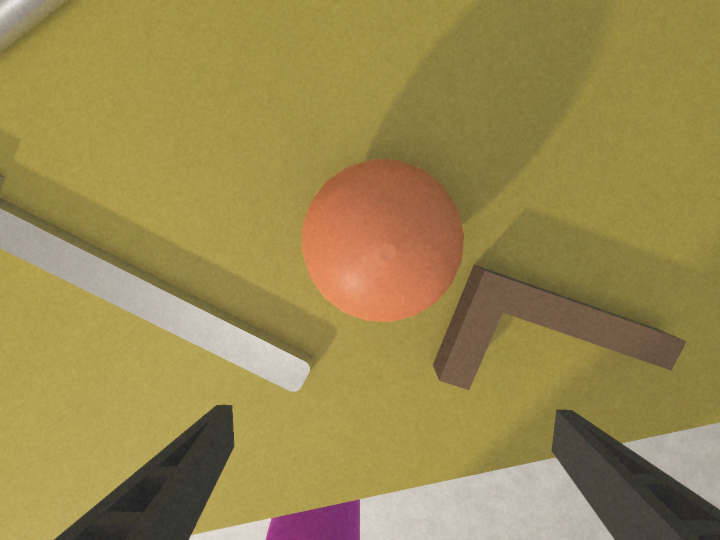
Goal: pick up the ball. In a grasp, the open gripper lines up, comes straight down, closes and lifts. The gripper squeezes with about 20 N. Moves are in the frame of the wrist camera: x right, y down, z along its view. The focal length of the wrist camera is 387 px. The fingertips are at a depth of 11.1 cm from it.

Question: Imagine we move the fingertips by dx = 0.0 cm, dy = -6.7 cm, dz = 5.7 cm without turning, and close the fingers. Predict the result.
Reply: It's held firmly, and lifts cleanly.
